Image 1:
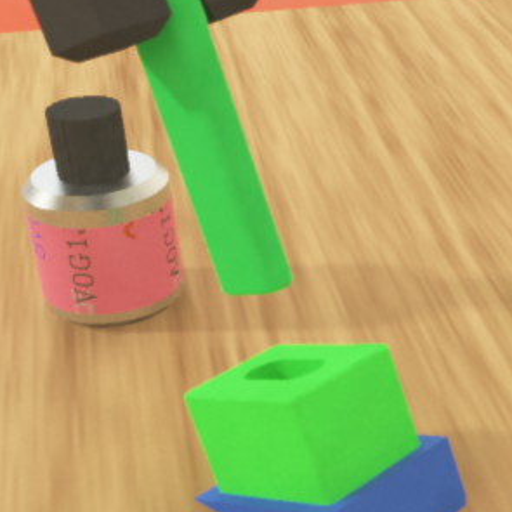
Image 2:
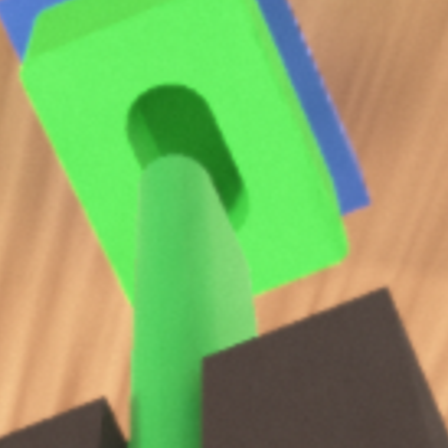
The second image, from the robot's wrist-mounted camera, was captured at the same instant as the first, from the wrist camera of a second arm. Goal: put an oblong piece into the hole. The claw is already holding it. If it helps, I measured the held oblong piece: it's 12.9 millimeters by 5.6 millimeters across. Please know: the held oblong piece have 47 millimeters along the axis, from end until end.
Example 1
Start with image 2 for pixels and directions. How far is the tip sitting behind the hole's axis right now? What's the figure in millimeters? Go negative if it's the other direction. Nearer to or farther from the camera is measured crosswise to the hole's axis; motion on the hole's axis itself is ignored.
0.7
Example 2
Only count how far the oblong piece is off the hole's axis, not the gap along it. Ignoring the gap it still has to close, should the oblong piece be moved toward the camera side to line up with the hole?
Yes
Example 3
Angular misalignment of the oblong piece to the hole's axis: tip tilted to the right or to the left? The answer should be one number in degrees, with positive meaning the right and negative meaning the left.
0
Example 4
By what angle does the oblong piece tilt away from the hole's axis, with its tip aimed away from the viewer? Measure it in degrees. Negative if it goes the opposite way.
0
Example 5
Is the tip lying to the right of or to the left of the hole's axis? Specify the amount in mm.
0.3 mm right
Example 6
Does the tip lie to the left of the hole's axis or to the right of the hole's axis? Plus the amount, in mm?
0.3 mm right
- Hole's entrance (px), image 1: (283, 369)
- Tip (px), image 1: (259, 289)
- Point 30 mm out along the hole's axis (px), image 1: (212, 168)
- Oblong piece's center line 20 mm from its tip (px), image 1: (211, 151)
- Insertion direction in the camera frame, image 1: [0.27, 0.91, 0.30]
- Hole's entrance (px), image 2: (188, 165)
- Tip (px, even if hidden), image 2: (193, 229)
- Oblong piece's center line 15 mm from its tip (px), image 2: (198, 312)
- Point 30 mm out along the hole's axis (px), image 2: (192, 322)
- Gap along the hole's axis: 12.2 mm
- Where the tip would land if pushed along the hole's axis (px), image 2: (192, 173)
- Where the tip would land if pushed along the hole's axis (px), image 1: (287, 369)
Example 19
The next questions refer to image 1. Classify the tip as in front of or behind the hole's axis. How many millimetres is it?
0.6 mm in front
